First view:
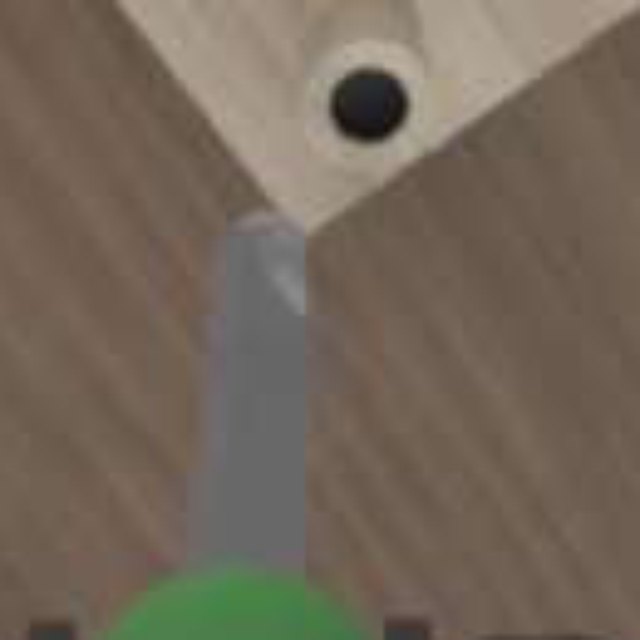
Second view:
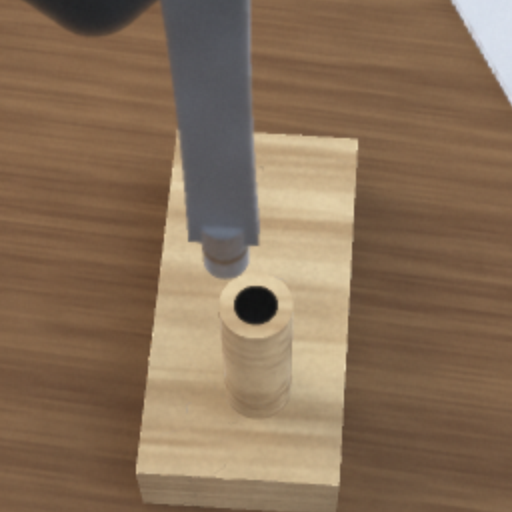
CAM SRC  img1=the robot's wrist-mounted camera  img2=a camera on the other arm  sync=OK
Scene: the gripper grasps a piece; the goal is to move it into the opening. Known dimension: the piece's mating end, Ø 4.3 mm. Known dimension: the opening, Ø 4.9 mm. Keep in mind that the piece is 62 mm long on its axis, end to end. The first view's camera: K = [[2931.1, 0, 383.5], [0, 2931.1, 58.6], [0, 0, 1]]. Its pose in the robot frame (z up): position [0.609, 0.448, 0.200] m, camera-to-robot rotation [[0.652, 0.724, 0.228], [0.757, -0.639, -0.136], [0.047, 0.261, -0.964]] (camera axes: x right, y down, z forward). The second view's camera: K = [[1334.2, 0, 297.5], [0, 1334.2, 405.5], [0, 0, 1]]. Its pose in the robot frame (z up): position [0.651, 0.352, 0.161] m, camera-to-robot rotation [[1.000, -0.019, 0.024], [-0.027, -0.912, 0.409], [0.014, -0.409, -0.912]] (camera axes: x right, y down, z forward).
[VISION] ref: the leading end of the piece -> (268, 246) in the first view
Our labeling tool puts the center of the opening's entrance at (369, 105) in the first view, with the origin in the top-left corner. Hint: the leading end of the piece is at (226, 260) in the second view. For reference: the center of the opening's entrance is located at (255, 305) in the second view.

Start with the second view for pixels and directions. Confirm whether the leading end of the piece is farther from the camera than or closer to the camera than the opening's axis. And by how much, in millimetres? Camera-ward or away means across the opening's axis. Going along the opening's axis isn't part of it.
Closer, 5.9 mm
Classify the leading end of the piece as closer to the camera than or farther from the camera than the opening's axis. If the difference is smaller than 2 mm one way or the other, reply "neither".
Closer
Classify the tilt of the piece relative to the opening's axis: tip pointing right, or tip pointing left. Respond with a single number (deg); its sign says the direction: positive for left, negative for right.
-0.2
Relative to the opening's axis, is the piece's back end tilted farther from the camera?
No
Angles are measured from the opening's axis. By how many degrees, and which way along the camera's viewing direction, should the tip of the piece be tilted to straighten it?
2.4° toward the camera
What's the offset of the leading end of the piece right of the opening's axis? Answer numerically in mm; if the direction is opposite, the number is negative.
-2.8
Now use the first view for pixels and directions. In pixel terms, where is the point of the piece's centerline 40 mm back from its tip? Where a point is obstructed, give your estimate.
(243, 594)
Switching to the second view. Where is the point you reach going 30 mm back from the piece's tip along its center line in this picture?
(211, 65)
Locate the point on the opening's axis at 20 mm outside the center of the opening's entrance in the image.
(252, 205)
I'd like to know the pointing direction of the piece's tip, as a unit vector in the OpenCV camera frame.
[-0.01, 0.37, 0.93]
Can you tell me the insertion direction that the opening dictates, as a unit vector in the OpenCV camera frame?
[-0.01, 0.41, 0.91]
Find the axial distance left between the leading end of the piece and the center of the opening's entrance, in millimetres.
19.9 mm
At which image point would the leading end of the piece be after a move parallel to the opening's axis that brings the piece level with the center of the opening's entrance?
(232, 354)
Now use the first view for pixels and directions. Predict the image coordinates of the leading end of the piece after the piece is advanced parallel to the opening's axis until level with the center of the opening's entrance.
(265, 138)
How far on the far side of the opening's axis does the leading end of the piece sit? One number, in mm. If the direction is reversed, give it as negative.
1.4
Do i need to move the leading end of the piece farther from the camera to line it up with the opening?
No
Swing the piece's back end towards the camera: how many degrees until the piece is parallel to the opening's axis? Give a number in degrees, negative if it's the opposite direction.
1.3
